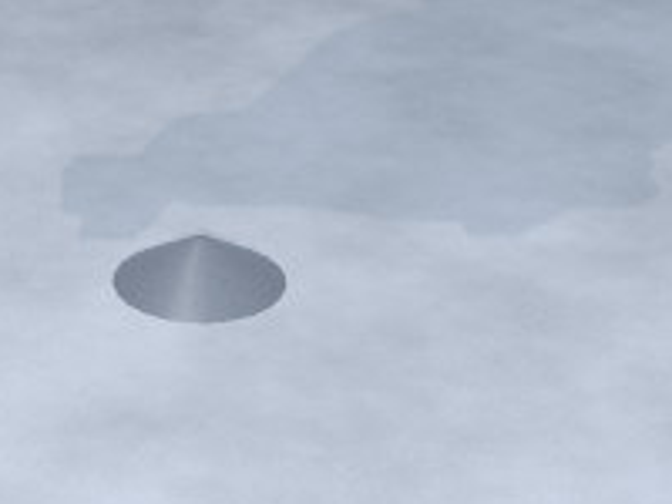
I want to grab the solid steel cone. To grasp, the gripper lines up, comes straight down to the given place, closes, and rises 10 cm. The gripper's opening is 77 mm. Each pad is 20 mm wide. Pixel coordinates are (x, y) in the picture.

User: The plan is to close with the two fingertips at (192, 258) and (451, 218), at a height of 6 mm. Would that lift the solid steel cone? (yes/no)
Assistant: no
